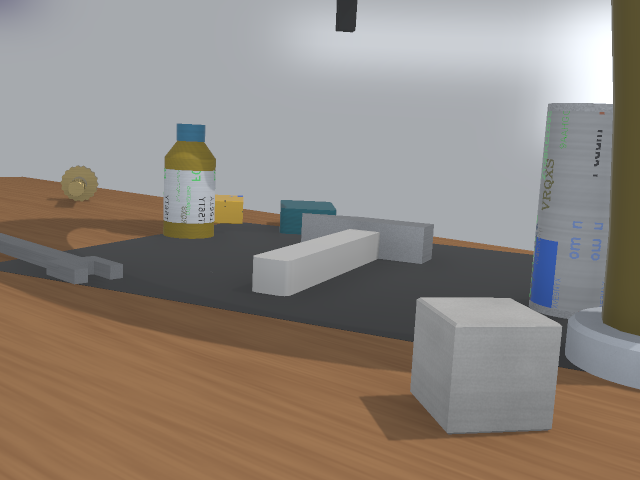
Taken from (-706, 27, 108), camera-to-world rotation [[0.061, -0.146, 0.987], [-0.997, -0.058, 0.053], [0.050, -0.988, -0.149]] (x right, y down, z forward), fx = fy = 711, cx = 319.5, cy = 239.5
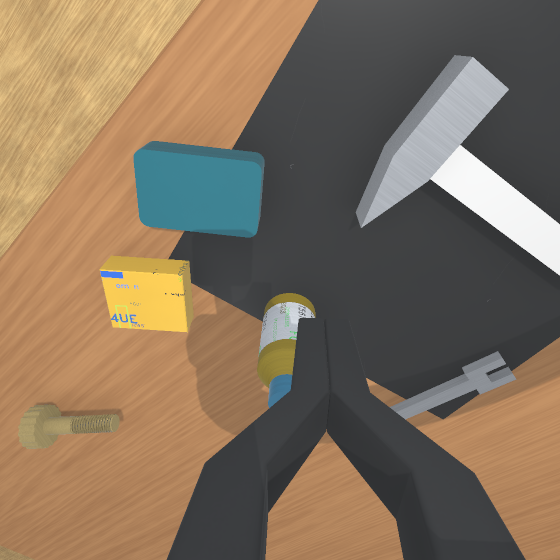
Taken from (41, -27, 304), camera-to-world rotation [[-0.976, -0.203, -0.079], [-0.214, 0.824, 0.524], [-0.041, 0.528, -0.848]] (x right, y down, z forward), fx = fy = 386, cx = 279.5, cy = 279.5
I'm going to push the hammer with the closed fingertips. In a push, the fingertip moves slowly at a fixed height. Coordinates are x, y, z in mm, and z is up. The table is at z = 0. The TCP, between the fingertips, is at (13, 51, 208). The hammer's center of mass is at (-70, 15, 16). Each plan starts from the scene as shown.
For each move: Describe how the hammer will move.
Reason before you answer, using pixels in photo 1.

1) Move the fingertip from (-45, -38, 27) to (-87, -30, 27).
Center of mass: (371, 239)
Path: (428, 226) to (423, 232)
Looking along the push, its line passes 47 mm left of the center of mass.
Pushing on the left turns it clockwise.
Answer: It slides, and turns clockwise by about 30° (seen from above).

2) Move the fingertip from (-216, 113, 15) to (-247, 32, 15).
Center of mass: (371, 239)
Path: (234, 262) to (347, 278)
Looking along the push, its line passes 172 mm right of the center of mass.
Pushing on the right turns it counterclockwise.
Answer: It slides, and turns counterclockwise by about 25° (seen from above).

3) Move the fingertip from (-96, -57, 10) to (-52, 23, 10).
Center of mass: (371, 239)
Path: (453, 255) to (361, 242)
Looking along the push, its line passes 11 mm right of the center of mass.
Pushing on the right turns it counterclockwise.
Answer: It slides, and turns counterclockwise by about 30° (seen from above).
